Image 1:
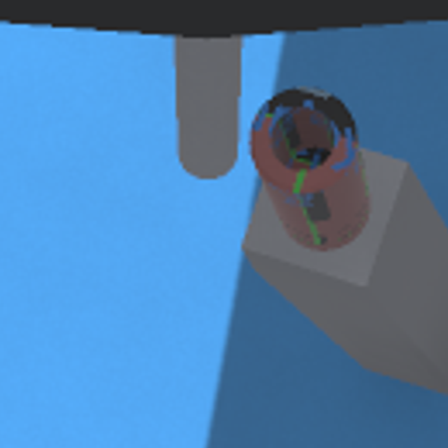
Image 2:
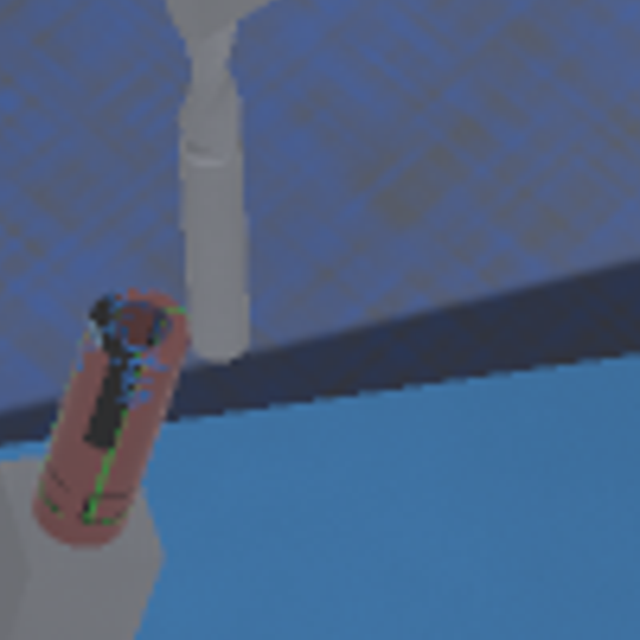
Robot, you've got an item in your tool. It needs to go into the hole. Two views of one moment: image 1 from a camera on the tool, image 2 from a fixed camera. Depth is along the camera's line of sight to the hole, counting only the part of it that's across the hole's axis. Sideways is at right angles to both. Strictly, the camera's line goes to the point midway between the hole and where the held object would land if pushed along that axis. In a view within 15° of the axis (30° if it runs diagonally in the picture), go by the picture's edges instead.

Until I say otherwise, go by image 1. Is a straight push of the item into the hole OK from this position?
No. Tilt the item's tail end 7 deg to the left and 12 deg toward the bottom of the picture, pivoting on its leading end. Shift the item 6.9 mm to the right and 2.0 mm toward the top of the picture. Then slide it straight in.
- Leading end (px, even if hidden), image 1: (208, 154)
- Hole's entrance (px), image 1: (302, 139)
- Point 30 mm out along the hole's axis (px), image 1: (267, 31)
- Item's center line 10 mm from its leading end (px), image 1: (208, 95)
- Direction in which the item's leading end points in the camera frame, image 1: [0.00, 0.28, 0.96]
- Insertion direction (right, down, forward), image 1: [0.12, 0.07, 0.99]
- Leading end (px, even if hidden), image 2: (220, 342)
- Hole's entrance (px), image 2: (140, 323)
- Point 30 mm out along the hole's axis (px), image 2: (220, 80)
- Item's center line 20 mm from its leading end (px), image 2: (212, 185)
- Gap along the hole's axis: 4.3 mm
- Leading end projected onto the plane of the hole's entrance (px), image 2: (208, 374)
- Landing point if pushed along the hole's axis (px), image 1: (214, 166)
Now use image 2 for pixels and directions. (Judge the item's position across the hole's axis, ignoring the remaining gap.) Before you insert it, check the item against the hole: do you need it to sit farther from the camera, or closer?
Farther
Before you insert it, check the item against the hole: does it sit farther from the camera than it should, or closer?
Closer
